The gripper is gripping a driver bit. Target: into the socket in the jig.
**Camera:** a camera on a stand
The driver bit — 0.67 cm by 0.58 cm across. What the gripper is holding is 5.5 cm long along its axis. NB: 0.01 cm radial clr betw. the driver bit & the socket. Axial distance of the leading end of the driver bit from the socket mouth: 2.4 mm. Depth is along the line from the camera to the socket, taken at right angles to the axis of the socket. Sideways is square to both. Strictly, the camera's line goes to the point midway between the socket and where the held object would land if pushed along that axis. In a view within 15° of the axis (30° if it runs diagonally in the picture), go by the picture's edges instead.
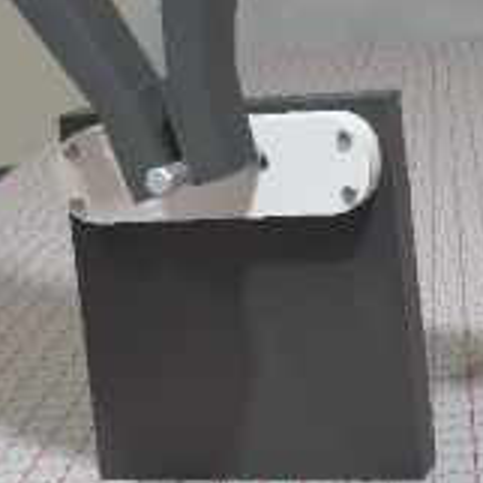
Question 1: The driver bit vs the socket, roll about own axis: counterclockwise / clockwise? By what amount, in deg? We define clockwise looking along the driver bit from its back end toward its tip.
Unclear from this view: probably between 8° counterclockwise and 37° counterclockwise. A closer look or another angle would help.

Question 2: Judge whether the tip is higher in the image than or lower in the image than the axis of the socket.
higher

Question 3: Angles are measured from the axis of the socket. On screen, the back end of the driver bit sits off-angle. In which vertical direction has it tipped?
Up

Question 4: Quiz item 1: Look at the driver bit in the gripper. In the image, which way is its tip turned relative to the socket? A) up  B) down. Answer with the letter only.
B
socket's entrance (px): (257, 162)
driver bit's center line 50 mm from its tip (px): (166, 179)
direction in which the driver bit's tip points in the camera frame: [0.26, -0.04, 0.97]
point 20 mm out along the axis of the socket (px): (227, 179)
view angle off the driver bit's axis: 24°
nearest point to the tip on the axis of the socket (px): (253, 164)
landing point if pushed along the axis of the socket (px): (254, 148)
